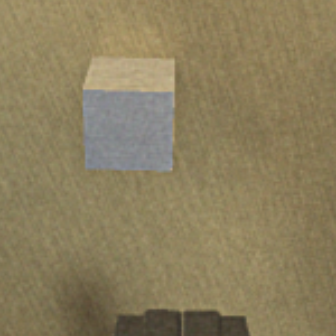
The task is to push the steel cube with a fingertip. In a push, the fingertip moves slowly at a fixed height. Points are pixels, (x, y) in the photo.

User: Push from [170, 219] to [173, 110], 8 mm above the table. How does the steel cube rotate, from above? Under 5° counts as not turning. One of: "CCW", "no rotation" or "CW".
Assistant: CCW
